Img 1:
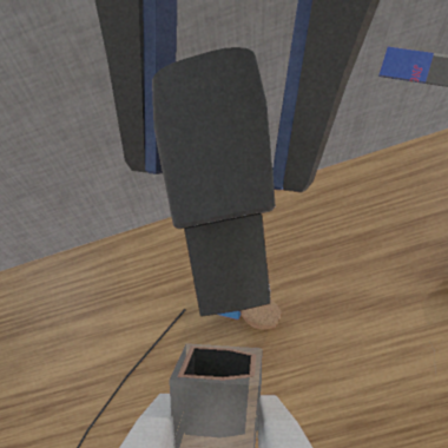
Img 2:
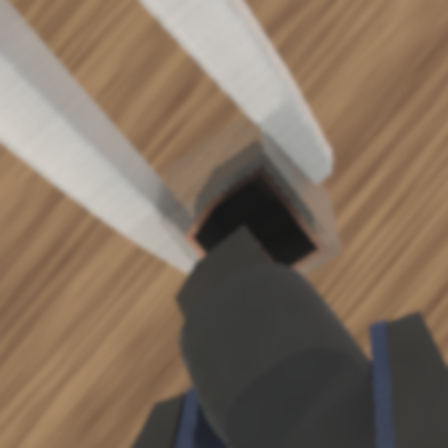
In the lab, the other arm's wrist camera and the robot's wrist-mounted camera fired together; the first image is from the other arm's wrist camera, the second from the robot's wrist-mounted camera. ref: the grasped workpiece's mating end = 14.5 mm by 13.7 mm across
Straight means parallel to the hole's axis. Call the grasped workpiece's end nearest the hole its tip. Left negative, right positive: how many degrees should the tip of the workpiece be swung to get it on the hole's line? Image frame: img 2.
13°
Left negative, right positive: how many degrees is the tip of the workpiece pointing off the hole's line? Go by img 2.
-13°
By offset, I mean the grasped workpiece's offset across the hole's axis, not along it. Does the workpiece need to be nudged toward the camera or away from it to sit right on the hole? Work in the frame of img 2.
Toward it
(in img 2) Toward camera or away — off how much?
2.1 mm away from the camera.
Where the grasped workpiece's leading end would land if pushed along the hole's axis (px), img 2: (234, 250)
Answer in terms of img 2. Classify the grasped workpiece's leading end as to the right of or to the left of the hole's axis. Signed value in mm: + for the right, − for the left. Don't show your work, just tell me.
-2.6
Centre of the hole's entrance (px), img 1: (219, 362)
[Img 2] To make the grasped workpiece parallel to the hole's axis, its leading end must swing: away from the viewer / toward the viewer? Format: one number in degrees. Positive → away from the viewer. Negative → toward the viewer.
-2
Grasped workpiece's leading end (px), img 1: (237, 304)
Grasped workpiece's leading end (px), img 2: (234, 291)
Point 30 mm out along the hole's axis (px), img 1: (224, 212)
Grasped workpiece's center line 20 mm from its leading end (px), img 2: (271, 356)
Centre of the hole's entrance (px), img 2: (251, 237)
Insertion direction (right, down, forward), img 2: [-0.08, -0.35, 0.93]
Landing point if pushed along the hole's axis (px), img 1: (234, 363)
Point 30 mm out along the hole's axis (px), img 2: (256, 336)
